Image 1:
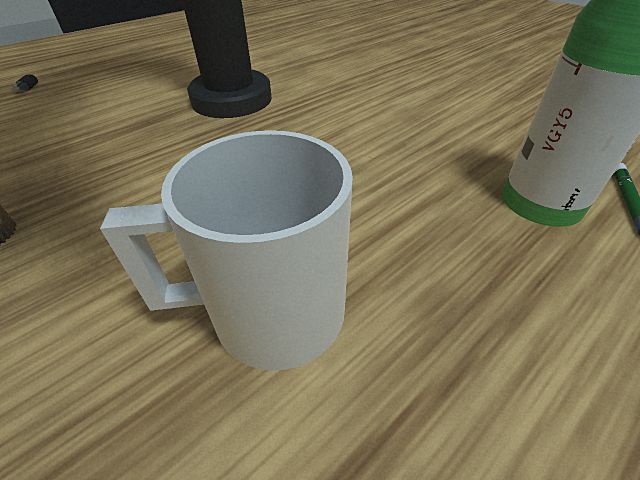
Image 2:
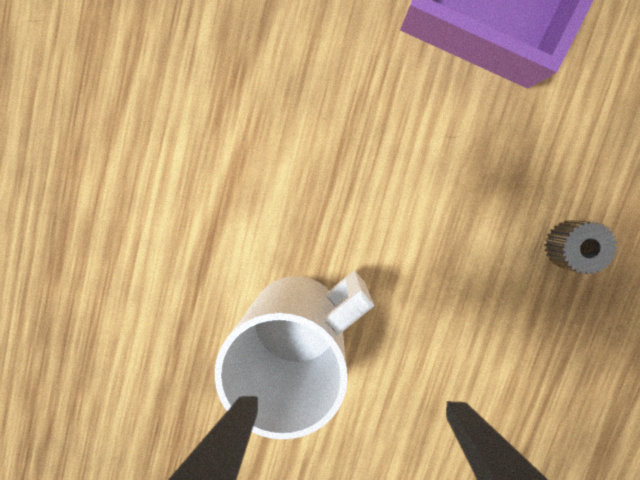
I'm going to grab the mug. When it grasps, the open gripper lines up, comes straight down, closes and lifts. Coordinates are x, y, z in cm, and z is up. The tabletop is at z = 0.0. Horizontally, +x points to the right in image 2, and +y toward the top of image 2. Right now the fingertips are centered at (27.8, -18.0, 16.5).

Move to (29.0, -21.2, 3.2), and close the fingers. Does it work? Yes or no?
Yes

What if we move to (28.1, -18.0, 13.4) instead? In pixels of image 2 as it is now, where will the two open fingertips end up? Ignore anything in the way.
(280, 360) and (428, 364)

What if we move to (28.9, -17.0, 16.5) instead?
(289, 375) and (481, 379)

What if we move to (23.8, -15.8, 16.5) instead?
(137, 339) and (326, 343)

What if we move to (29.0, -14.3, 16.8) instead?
(292, 298) and (495, 301)

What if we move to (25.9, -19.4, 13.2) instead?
(230, 389) and (374, 392)

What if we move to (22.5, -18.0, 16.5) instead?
(103, 400) and (286, 405)
